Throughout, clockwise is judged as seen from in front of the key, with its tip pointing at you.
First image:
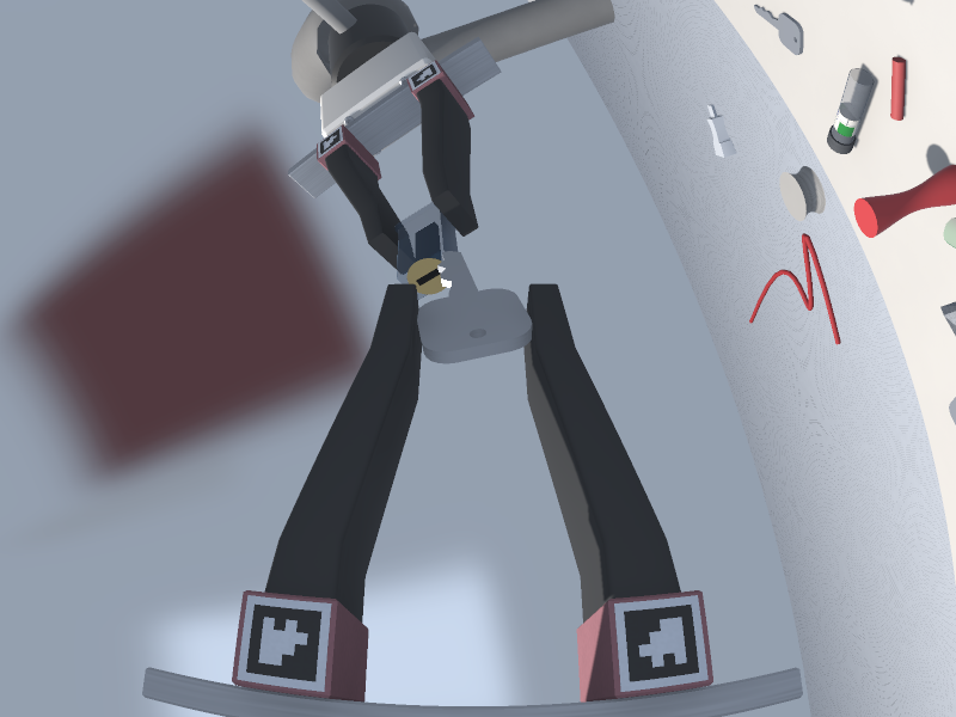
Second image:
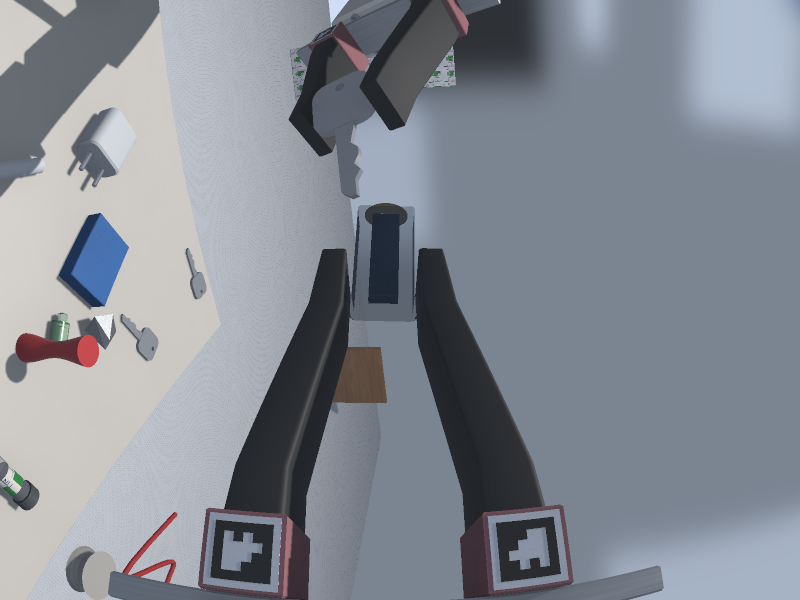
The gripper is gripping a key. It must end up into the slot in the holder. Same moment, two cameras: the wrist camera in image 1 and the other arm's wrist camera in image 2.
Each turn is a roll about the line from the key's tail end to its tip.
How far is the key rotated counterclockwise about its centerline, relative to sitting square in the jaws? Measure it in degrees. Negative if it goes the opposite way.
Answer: -7
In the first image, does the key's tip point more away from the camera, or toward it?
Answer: Away
